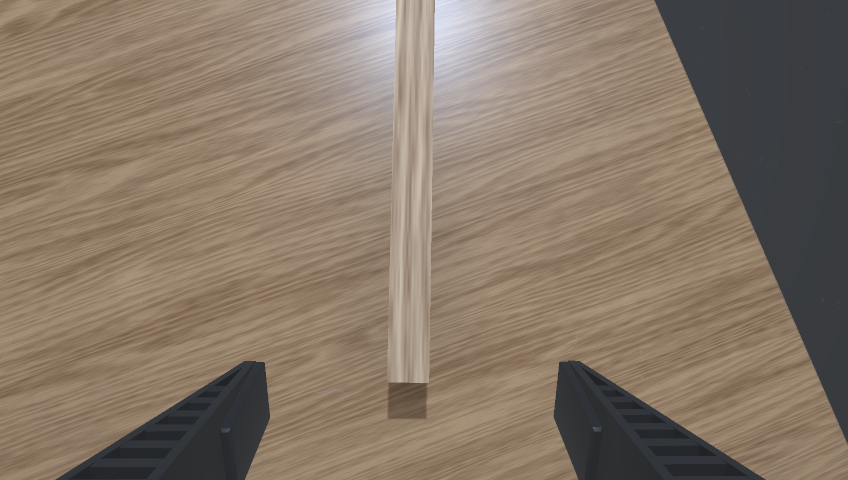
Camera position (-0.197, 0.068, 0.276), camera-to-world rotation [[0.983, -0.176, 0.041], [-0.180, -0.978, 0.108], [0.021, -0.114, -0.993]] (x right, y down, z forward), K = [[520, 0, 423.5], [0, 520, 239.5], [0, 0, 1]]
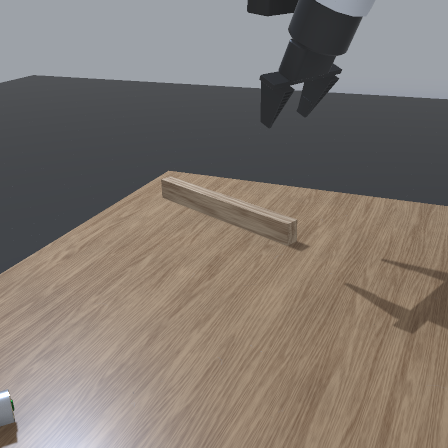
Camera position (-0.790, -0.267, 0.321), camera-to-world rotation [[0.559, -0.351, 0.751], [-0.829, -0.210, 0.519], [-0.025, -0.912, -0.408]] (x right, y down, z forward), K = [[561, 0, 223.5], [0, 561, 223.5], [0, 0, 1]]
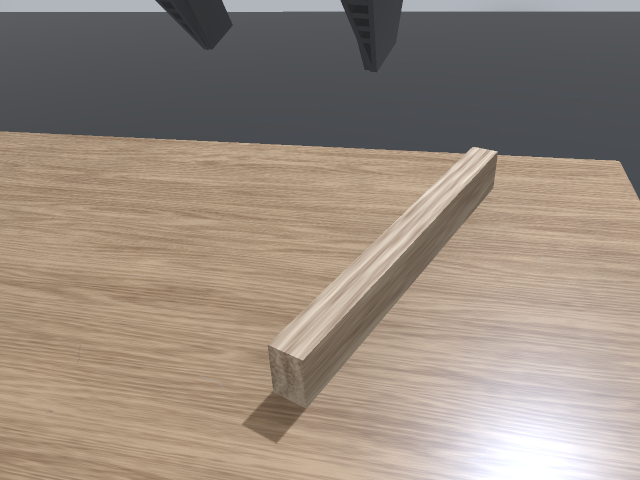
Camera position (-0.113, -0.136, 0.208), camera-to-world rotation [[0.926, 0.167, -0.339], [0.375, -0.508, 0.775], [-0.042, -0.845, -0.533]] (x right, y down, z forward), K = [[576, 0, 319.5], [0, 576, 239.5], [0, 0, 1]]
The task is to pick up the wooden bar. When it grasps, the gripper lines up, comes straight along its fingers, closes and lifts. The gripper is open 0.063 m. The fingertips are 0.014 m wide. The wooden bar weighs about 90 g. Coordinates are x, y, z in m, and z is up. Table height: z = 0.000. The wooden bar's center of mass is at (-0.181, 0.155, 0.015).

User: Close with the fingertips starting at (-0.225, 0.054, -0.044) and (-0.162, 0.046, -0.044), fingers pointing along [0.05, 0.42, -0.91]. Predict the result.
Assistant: A finger hits the table on the way in.
